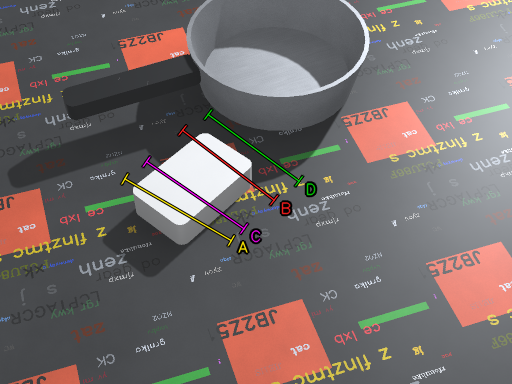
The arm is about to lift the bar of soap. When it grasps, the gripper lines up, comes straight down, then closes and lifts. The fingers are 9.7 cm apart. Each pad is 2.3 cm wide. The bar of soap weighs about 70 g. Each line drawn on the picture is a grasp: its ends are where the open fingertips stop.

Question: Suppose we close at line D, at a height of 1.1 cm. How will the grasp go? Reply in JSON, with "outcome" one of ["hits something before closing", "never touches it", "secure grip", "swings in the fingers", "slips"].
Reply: {"outcome": "hits something before closing"}
